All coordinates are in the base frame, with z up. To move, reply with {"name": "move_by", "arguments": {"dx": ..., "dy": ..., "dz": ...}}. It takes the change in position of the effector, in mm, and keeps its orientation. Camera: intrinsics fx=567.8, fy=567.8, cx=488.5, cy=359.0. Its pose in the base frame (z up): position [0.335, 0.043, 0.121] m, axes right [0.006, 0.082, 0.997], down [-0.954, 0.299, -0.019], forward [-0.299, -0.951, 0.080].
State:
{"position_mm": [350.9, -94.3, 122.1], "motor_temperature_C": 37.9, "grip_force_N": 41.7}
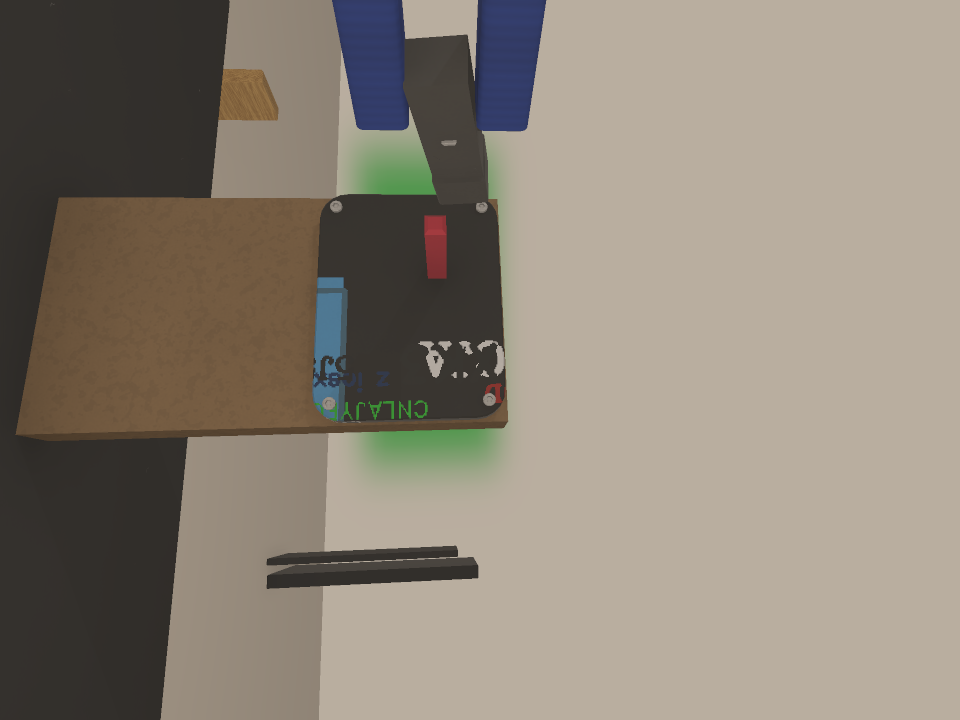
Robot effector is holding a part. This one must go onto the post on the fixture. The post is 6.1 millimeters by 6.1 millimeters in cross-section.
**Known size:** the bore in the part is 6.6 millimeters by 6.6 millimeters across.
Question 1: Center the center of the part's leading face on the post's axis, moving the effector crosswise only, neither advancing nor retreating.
{"name": "move_by", "arguments": {"dx": -8.3, "dy": 5.4, "dz": -8.1}}
